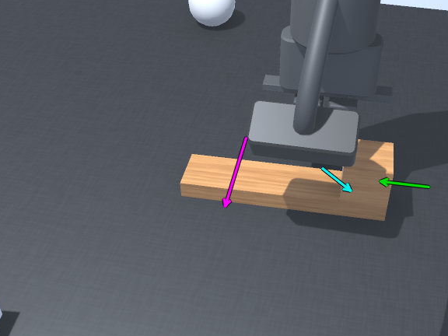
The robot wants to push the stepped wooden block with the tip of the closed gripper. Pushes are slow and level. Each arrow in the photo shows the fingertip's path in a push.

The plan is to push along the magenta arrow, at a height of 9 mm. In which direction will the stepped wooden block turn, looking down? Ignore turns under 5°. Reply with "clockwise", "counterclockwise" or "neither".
counterclockwise
